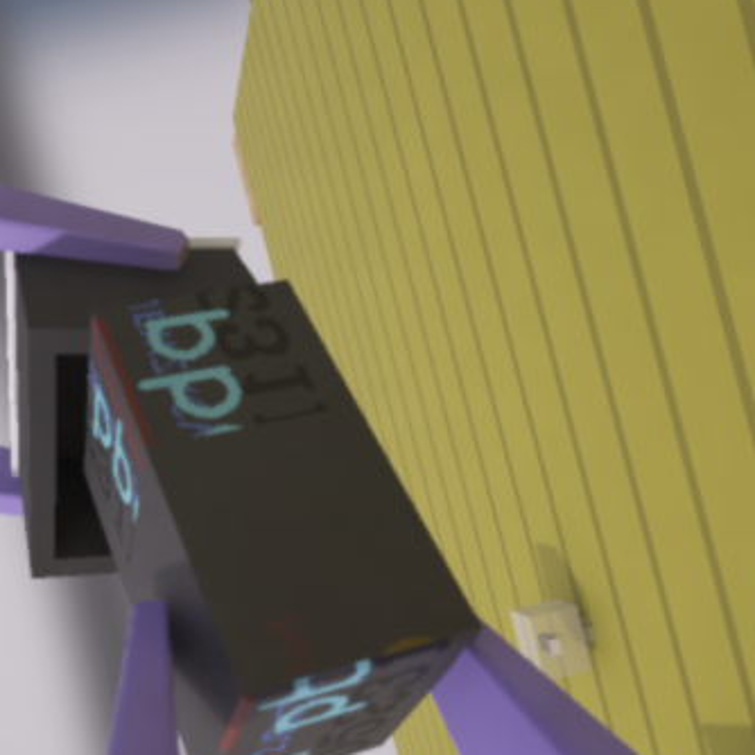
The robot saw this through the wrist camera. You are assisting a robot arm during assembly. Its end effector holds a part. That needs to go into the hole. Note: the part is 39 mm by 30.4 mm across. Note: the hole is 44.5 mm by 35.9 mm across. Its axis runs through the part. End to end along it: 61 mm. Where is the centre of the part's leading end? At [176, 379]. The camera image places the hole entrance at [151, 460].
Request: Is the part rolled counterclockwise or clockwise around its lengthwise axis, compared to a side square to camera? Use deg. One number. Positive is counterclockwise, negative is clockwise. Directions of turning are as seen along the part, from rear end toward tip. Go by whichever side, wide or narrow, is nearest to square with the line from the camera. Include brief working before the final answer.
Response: Across its tip, its midline runs from [91, 395] to [257, 365]
Square to the camera, that would run from [96, 415] to [257, 344]
So it's rolled about 21° clockwise
Answer: -21
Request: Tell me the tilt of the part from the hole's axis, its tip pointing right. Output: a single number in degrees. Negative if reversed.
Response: -1
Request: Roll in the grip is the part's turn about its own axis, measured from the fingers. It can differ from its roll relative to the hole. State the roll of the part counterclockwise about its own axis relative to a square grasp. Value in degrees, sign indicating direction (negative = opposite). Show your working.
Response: Across its tip, its midline runs from [91, 395] to [257, 365]
Square in the fingers, that would run from [91, 401] to [258, 359]
So it's rolled about 6° clockwise
Answer: -6
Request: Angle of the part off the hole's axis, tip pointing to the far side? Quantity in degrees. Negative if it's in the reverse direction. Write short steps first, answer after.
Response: If it were straight, the part would be seen about 31° from end-on
It's seen about 53° from end-on
Its rear end leans 53 - 31 = 22° to the far side, so its tip points to the near side
Answer: -22
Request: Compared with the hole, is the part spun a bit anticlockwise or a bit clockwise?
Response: anticlockwise
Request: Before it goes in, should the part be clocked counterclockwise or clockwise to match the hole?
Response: clockwise
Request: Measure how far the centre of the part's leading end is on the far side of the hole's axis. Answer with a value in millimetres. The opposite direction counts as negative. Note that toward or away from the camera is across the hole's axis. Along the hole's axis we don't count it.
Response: -20.3
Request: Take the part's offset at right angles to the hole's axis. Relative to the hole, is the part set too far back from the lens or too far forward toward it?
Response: Too far forward toward the lens, 20.3 mm.
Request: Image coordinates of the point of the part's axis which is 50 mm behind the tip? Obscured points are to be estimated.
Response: [293, 650]
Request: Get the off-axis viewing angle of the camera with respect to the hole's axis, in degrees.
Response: 35°
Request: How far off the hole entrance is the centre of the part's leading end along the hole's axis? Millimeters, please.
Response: 10.0 mm
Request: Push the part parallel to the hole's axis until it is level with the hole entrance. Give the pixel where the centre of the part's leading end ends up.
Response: [164, 352]
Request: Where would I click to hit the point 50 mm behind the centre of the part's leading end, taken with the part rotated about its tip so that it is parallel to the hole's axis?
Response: [261, 577]
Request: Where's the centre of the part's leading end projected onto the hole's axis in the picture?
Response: [161, 491]
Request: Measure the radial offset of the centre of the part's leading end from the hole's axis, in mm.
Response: 22.2 mm
